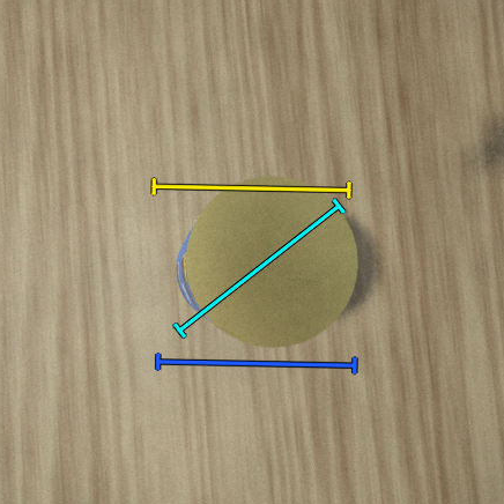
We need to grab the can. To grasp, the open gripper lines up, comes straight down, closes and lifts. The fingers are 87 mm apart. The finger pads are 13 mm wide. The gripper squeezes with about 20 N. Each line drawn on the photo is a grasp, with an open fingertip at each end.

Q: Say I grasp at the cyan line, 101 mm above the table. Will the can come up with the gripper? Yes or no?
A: Yes
